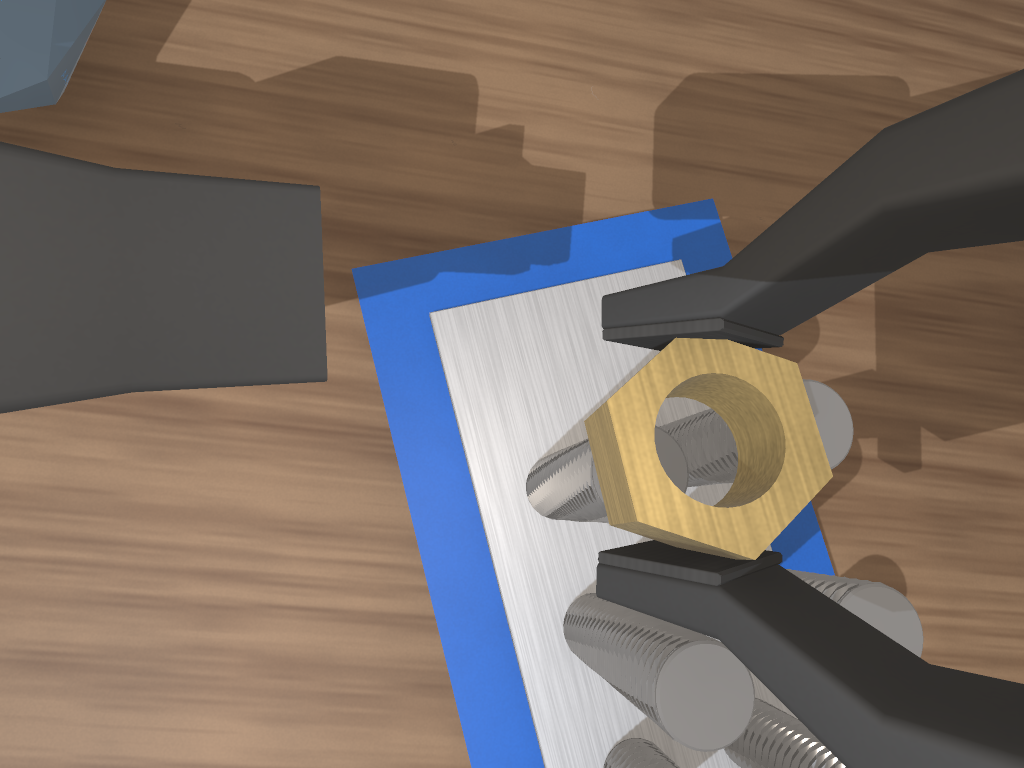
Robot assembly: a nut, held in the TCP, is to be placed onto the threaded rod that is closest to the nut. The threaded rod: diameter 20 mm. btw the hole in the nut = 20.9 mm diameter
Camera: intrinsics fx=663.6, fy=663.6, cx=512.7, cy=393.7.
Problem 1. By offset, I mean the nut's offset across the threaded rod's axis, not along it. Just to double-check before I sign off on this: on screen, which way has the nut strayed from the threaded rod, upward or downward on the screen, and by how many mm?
Upward, 2 mm
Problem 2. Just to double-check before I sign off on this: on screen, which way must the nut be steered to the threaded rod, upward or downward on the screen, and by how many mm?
Downward, 2 mm
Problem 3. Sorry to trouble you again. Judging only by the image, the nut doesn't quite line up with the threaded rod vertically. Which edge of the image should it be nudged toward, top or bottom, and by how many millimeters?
Bottom, 2 mm
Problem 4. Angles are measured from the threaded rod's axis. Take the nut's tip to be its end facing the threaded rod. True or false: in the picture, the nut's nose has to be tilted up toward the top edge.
True
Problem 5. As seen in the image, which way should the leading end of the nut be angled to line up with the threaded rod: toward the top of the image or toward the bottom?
top
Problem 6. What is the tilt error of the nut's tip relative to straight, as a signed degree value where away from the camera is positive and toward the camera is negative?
+2°
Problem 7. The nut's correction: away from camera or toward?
Toward the camera.
